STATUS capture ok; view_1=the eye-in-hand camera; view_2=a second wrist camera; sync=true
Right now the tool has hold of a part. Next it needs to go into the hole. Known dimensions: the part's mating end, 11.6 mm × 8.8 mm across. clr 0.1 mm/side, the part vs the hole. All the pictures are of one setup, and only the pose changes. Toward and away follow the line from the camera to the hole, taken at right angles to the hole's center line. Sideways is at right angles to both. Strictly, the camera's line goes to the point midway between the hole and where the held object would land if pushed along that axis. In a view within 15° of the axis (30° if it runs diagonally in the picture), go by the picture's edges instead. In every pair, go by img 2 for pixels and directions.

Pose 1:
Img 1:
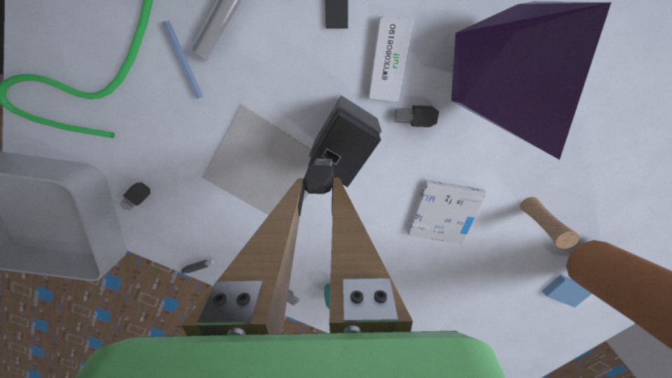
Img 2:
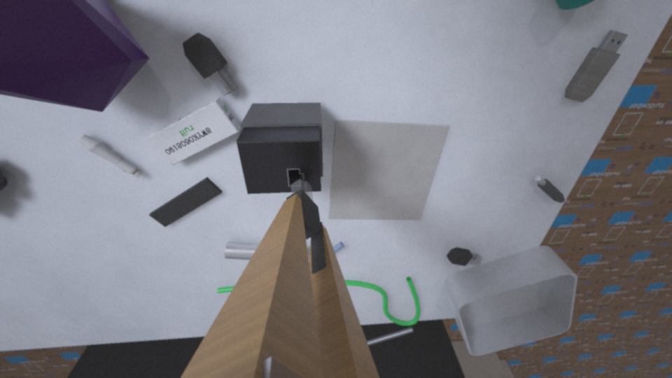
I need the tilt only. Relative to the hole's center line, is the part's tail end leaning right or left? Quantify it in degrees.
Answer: 4° right
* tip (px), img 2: (301, 187)
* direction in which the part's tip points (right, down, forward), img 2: [-0.15, -0.57, 0.81]

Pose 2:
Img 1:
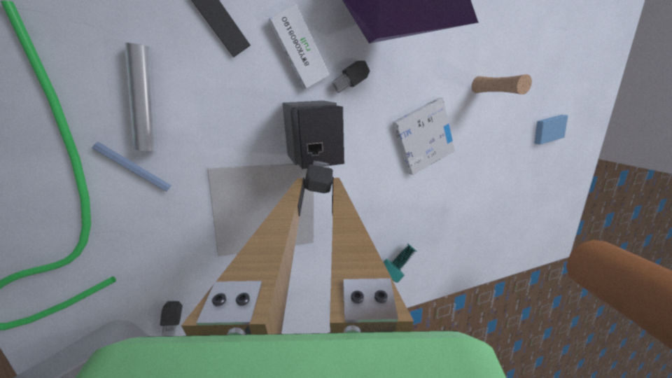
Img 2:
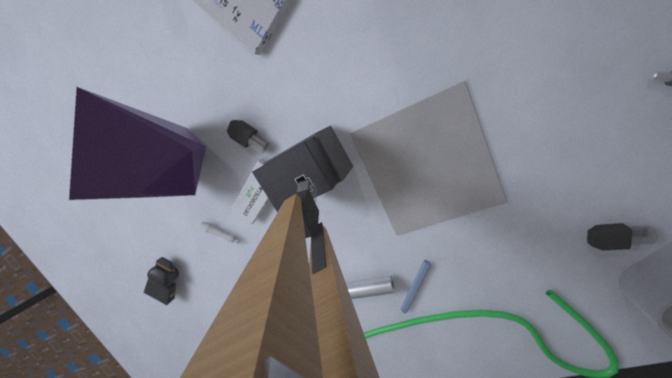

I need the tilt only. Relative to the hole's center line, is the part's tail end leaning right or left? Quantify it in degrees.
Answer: 13° right
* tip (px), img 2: (307, 188)
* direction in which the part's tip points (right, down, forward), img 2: [-0.01, -0.55, 0.83]

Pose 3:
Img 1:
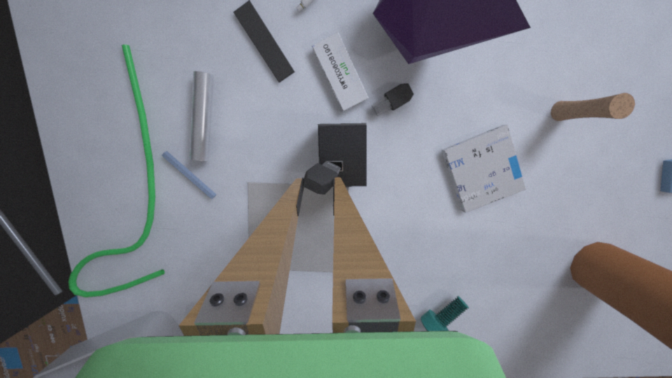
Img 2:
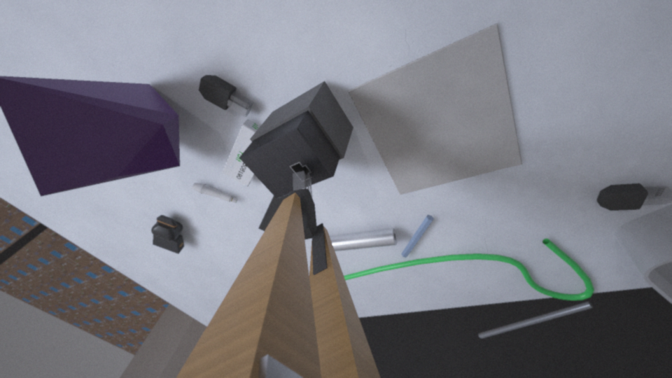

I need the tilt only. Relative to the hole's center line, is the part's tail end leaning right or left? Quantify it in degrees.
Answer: 21° right
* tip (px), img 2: (300, 178)
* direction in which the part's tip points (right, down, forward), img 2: [-0.13, -0.77, 0.62]

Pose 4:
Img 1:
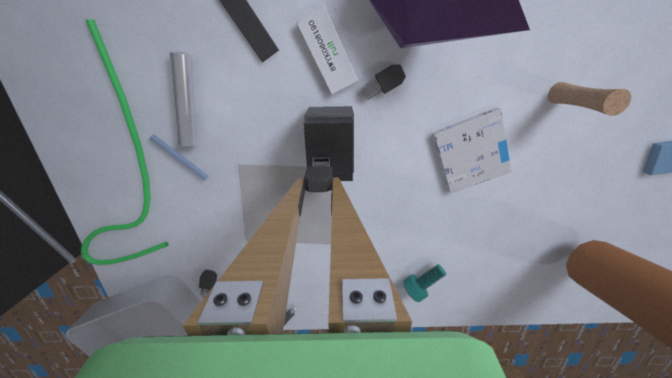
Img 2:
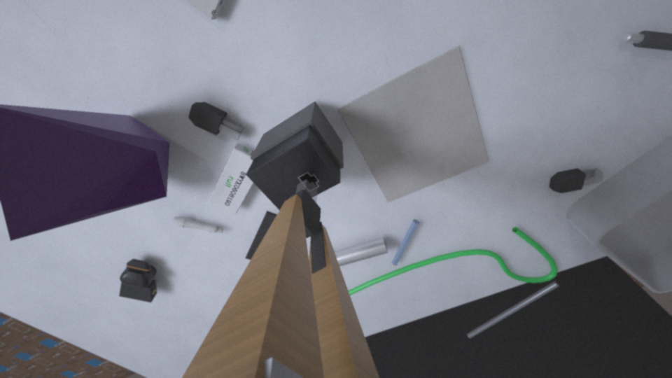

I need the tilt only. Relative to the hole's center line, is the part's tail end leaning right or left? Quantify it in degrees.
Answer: 0°
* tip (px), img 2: (307, 188)
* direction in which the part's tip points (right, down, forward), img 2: [-0.01, -0.55, 0.83]

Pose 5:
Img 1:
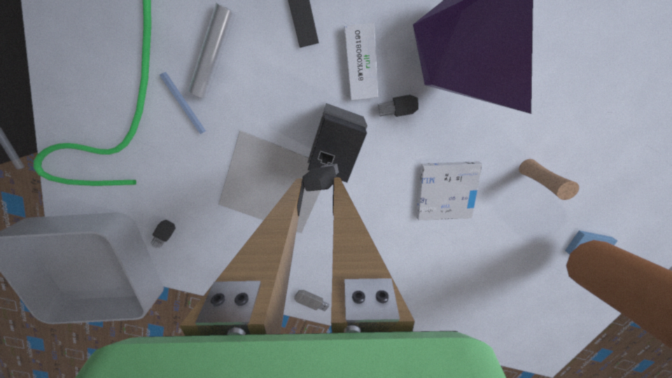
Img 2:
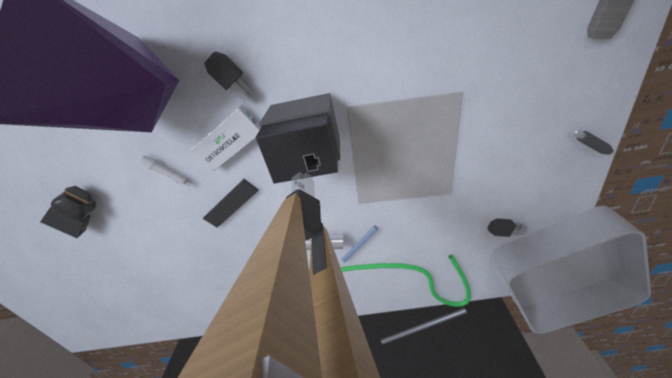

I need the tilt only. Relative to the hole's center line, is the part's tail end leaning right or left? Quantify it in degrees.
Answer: 7° right
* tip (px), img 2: (303, 179)
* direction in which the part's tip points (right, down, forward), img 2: [-0.09, -0.76, 0.64]

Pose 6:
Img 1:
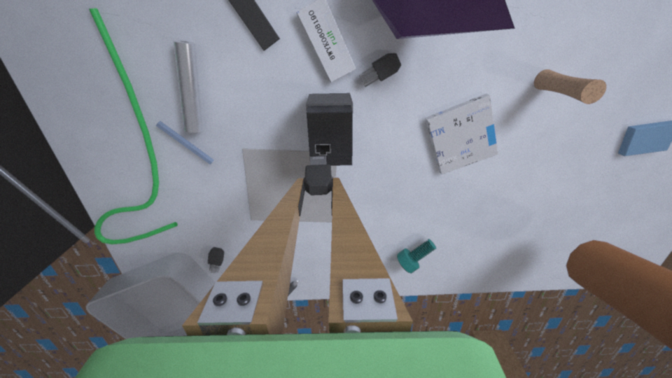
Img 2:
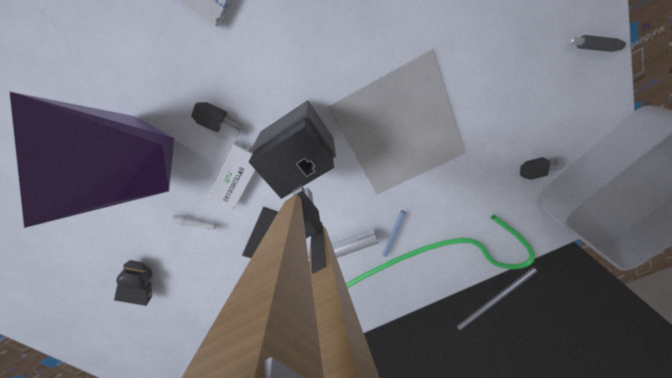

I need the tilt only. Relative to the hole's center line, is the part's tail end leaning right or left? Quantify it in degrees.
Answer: 4° right
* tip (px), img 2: (302, 194)
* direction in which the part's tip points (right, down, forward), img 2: [-0.15, -0.42, 0.89]
